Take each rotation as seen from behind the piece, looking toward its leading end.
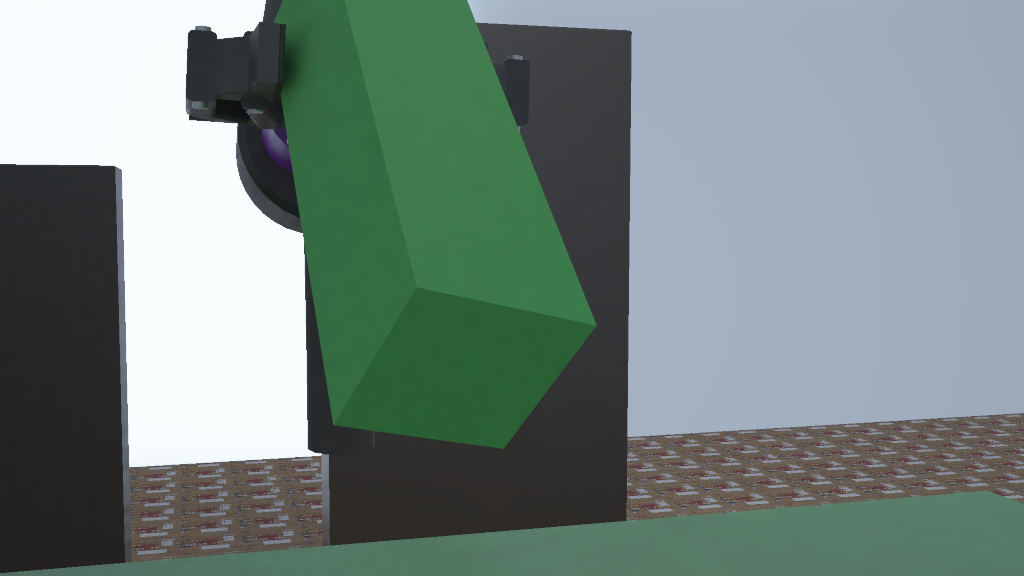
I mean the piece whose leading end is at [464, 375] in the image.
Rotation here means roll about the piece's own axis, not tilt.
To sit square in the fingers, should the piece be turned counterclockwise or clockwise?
clockwise

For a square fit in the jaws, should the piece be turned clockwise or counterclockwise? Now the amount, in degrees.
17° clockwise

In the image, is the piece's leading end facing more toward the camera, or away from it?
toward
